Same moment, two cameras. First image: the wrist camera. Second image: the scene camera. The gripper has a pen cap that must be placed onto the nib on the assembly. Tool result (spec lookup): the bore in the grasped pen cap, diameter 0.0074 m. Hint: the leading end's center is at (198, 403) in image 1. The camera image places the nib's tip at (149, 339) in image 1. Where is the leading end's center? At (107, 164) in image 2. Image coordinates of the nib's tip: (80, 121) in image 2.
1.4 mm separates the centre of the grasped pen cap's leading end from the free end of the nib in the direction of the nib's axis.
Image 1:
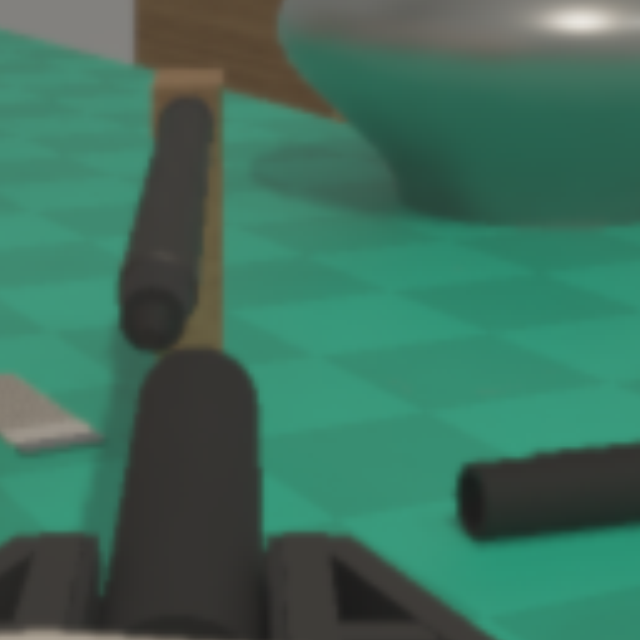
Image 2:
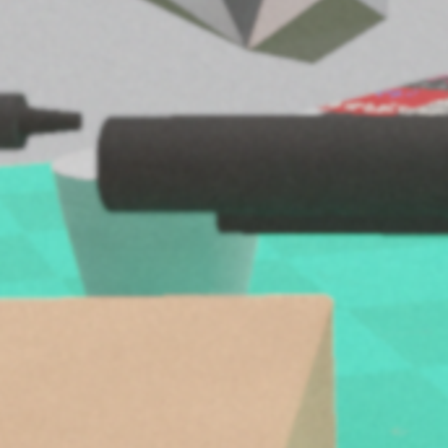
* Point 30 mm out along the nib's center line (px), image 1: (128, 456)
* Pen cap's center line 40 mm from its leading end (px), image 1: (185, 593)
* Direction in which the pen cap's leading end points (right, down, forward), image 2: [-0.96, -0.04, 0.28]
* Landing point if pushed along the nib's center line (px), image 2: (94, 164)
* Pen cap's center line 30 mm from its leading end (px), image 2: (397, 164)
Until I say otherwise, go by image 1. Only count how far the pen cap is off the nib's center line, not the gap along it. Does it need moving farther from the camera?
No.
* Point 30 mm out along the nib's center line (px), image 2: (375, 120)
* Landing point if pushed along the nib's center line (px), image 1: (198, 398)
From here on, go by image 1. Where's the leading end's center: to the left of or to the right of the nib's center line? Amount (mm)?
Right, 4.7 mm
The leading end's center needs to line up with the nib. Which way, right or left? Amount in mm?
Left, 4.7 mm
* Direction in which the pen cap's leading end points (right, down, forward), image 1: [0.00, -0.40, 0.91]
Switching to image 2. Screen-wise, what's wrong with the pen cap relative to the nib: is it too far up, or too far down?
It's too far down on the screen.
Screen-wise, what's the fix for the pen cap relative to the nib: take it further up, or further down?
Take it further up on the screen.
